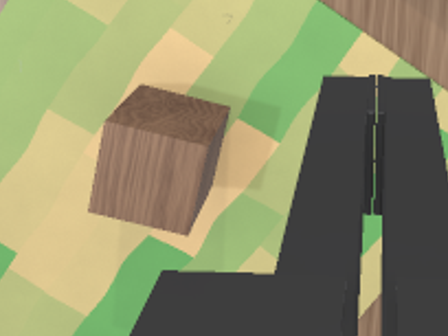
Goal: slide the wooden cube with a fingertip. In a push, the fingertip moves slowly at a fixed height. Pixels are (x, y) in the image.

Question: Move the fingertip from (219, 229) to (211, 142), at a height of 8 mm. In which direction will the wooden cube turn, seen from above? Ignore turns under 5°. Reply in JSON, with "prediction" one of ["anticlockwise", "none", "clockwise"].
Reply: {"prediction": "anticlockwise"}
